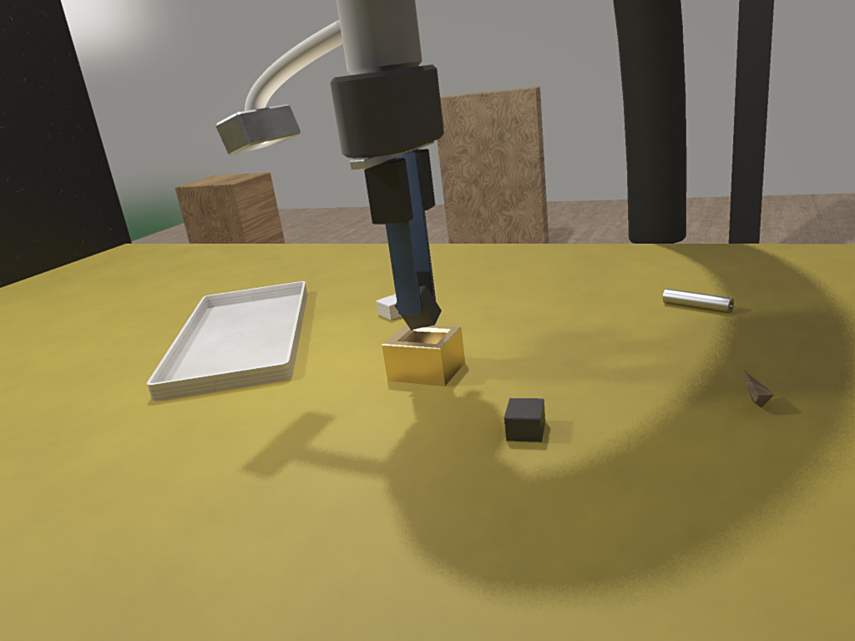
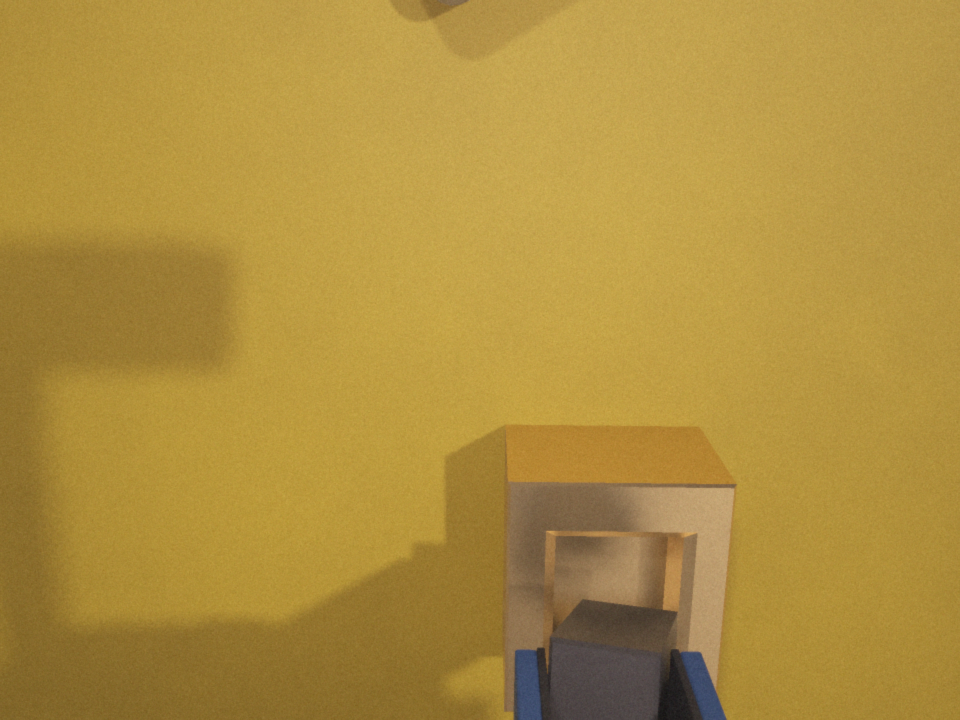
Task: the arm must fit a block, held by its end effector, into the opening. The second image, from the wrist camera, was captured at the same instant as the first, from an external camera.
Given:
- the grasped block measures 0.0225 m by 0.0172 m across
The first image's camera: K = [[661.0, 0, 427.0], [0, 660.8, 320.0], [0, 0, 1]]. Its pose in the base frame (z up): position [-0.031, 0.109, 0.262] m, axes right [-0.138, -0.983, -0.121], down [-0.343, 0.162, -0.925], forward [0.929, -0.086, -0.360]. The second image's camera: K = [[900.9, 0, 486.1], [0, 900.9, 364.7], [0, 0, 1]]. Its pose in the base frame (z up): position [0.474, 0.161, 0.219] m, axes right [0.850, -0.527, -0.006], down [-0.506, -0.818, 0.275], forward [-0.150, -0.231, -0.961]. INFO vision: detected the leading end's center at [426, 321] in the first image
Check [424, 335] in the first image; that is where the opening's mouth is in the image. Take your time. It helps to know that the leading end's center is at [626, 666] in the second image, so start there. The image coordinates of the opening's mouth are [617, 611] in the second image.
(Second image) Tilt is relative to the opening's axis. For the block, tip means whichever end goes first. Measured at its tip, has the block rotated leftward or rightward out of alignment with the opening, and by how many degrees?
Rightward, 13°
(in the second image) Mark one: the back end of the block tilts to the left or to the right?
left
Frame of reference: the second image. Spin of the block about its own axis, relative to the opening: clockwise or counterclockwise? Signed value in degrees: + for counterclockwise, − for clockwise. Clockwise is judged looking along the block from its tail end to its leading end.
0
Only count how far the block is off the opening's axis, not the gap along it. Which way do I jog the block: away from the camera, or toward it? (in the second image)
toward
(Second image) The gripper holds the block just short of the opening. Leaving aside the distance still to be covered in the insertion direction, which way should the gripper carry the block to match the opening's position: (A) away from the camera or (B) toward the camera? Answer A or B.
B
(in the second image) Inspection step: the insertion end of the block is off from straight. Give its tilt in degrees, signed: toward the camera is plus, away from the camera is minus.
-21°
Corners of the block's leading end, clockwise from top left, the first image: [419, 317], [441, 312], [435, 325], [412, 330]
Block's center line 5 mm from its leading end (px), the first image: [423, 316]
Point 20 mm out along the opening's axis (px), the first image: [420, 311]
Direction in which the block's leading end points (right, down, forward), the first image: [0.48, 0.74, 0.46]
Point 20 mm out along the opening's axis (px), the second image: [633, 674]
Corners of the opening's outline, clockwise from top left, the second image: [556, 540], [686, 542], [675, 679], [551, 678]
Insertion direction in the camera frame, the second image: [0.01, -0.28, 0.96]
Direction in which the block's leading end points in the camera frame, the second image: [0.30, 0.02, 0.95]
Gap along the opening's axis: 11.9 mm
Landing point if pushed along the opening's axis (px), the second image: [617, 629]
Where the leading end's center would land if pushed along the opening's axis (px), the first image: [428, 335]
